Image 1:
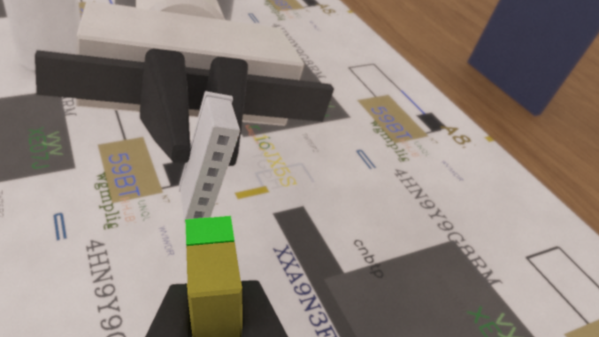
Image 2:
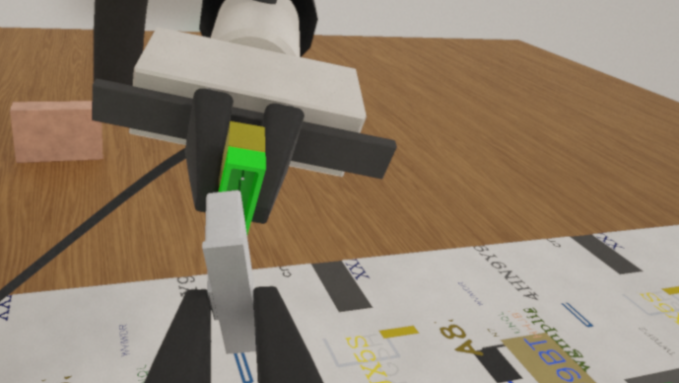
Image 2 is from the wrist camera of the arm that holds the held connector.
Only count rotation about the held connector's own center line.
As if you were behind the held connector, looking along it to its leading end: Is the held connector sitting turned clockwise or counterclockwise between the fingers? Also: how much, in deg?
Counterclockwise, 5°

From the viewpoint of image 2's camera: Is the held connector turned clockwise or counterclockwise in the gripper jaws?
Counterclockwise

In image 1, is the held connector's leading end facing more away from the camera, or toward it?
Toward

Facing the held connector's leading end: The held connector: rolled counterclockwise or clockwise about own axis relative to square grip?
Clockwise

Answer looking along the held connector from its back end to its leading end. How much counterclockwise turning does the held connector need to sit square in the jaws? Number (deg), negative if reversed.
-5
